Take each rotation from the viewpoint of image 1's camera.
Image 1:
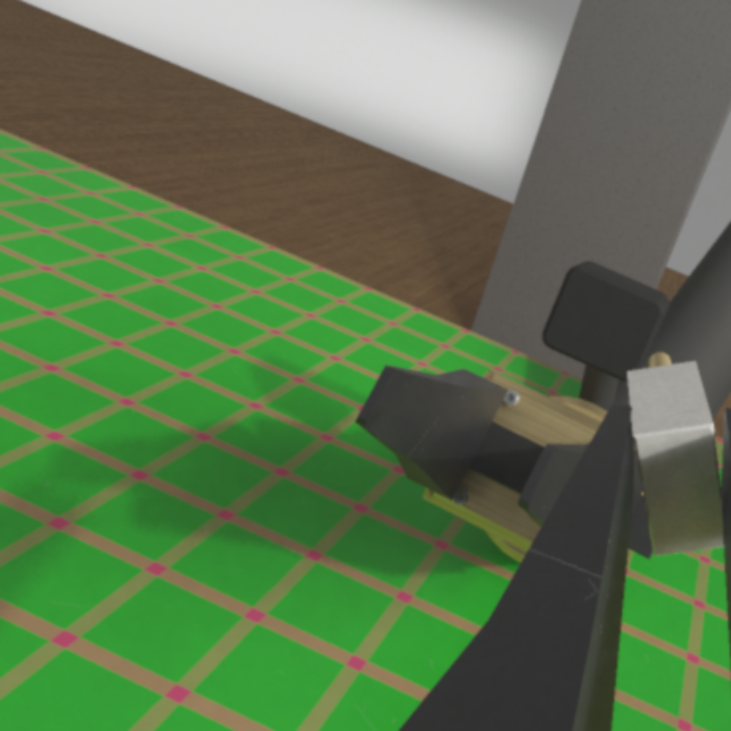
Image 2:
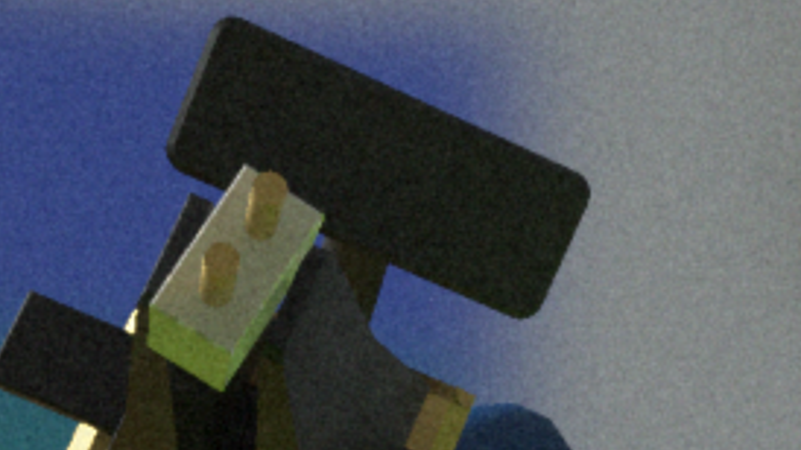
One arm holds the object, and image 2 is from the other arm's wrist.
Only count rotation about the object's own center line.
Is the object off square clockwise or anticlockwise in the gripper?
anticlockwise
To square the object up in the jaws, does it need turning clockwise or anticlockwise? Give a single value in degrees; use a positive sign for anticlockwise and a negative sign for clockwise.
-8
